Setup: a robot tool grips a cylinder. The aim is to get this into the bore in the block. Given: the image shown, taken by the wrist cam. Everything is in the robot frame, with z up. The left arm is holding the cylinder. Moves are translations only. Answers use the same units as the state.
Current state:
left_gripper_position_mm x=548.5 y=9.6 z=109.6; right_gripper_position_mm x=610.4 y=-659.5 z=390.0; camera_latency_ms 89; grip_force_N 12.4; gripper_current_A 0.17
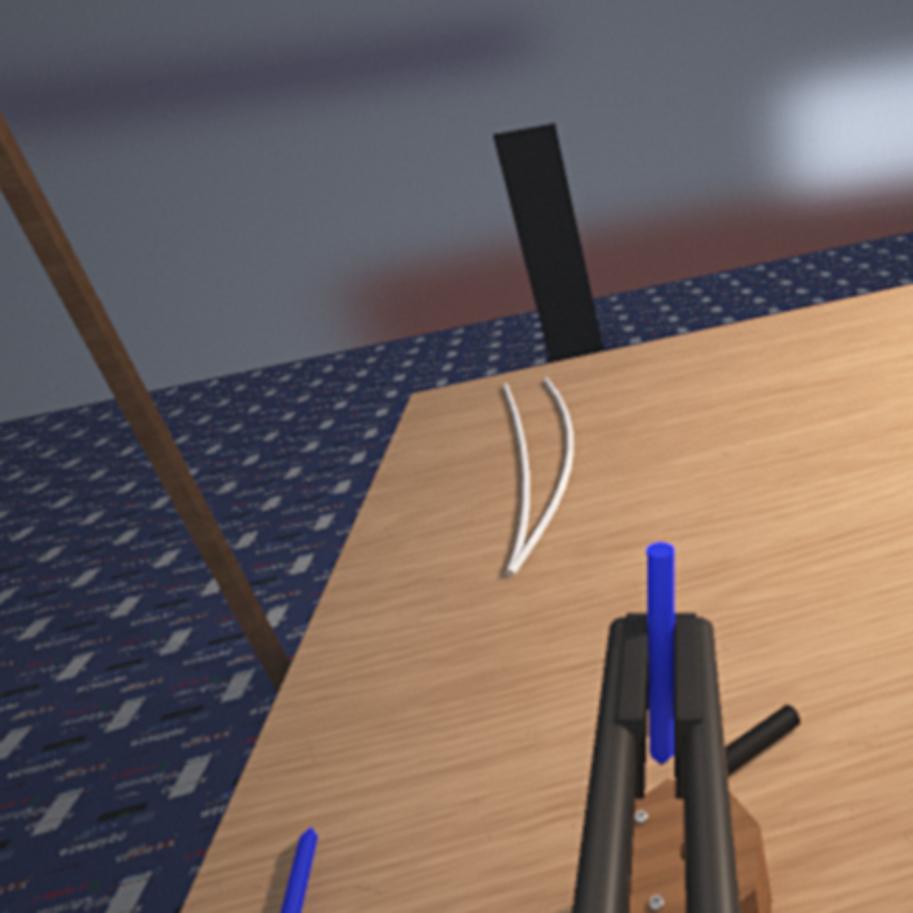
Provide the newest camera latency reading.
89 ms

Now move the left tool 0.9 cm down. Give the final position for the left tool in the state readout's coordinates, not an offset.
x=548.5 y=9.6 z=100.6

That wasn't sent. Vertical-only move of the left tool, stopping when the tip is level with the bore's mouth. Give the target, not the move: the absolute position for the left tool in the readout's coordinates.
x=548.5 y=9.6 z=72.4
